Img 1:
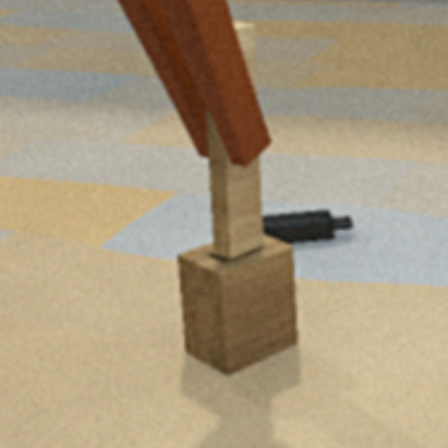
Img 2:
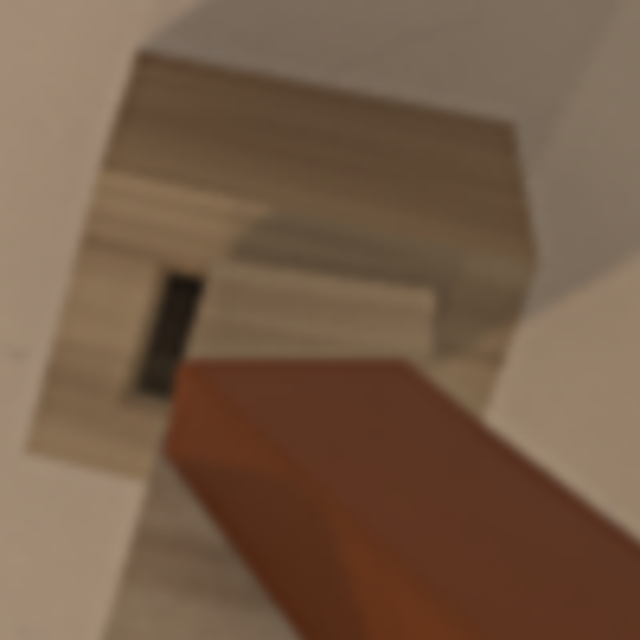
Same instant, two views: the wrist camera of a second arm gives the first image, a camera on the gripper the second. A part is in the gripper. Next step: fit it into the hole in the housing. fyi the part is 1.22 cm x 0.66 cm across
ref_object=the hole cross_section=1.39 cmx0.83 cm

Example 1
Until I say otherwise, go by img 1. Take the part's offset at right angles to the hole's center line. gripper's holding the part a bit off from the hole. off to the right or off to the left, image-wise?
to the right
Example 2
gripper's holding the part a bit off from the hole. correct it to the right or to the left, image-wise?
to the left
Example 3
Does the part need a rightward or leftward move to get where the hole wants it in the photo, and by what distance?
Leftward, 0.9 mm
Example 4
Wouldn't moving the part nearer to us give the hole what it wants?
No
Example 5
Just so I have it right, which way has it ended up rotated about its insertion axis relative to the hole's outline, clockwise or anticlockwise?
Anticlockwise
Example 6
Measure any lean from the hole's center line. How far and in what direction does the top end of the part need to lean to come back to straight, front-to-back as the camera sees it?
2.2° toward the camera
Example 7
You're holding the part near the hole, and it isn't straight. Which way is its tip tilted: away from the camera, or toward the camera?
toward
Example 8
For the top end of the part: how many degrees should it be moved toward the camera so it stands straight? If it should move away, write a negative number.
+2.2°
